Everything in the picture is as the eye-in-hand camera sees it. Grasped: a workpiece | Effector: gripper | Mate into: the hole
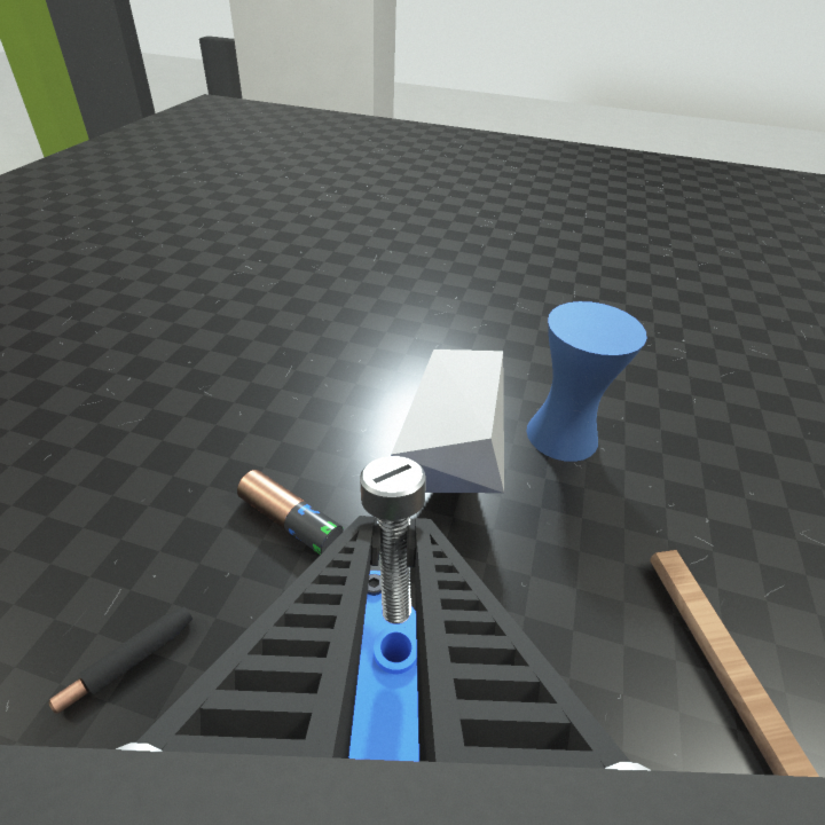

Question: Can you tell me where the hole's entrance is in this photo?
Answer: (396, 647)
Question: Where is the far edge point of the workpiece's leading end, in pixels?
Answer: (397, 602)
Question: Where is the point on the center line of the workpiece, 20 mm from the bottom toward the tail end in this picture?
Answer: (395, 560)
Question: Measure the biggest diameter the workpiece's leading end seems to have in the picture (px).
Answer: 28
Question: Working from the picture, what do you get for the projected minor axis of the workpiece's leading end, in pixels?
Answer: 23
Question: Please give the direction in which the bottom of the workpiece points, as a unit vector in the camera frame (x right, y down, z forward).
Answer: [0.01, 0.86, 0.50]
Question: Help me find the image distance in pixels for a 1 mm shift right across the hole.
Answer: 3.6
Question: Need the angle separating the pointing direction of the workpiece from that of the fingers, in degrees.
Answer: 71
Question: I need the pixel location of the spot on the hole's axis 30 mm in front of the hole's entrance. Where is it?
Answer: (399, 589)
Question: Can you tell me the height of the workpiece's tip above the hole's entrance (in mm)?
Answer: 10.0
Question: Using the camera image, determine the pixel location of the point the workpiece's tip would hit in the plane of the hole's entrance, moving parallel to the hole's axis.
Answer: (395, 631)
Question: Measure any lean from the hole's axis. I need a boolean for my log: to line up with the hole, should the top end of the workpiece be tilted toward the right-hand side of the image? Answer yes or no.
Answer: yes
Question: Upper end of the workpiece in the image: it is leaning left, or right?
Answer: left
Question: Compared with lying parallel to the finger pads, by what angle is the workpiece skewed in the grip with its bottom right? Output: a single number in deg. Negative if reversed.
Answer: 3
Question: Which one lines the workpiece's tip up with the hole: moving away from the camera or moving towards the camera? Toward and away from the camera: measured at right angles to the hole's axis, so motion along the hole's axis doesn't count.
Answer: towards
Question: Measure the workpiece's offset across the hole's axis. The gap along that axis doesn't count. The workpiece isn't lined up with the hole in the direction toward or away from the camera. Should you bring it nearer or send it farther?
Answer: Nearer
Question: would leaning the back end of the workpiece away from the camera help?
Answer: no
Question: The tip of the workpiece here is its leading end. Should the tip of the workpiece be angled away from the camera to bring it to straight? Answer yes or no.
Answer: yes
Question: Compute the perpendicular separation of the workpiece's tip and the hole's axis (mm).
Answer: 4.7
